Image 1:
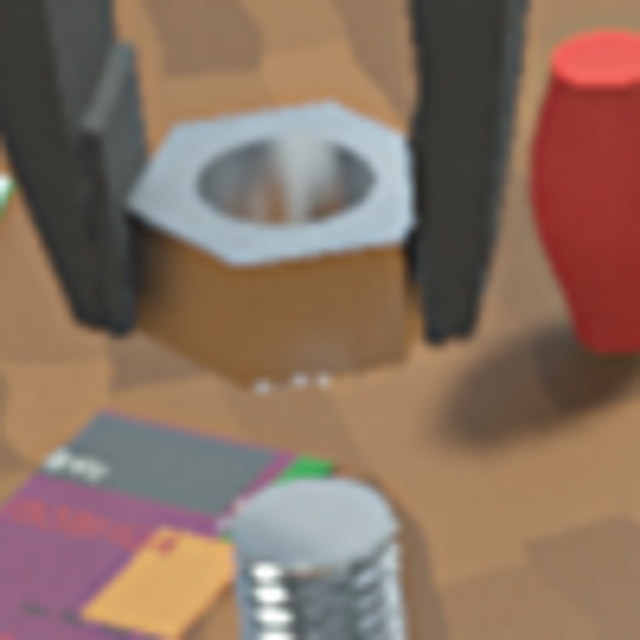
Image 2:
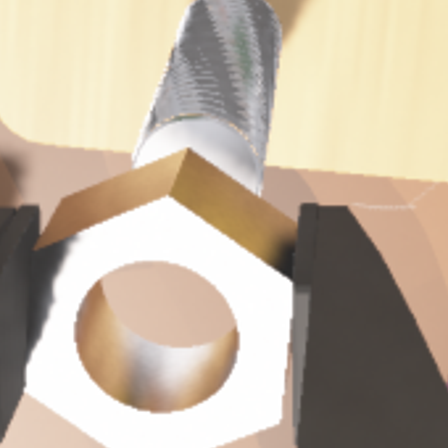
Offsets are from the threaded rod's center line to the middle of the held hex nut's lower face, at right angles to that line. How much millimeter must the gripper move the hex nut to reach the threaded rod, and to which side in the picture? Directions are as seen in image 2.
0.7 mm to the left

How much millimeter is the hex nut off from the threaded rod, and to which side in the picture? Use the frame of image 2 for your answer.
0.7 mm to the right

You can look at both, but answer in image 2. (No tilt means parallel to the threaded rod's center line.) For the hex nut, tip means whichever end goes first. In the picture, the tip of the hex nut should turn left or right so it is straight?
left

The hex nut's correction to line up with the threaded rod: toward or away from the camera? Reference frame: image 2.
Toward
